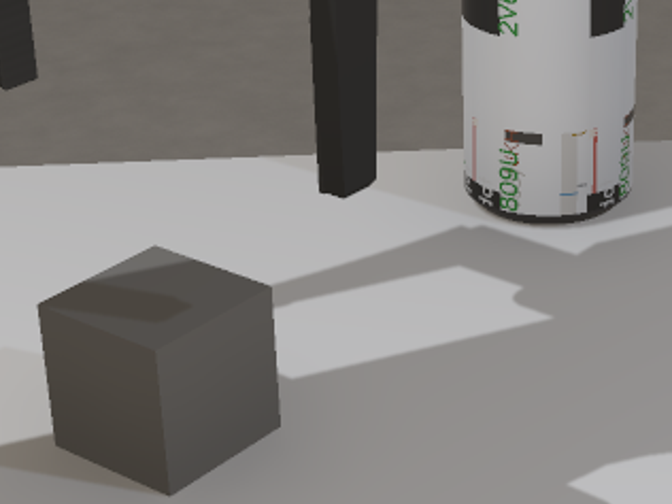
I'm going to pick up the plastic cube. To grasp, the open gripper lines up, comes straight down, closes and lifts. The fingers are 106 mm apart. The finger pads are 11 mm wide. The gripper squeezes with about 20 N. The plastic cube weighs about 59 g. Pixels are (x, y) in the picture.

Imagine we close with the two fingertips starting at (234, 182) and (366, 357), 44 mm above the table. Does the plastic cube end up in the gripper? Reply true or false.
false
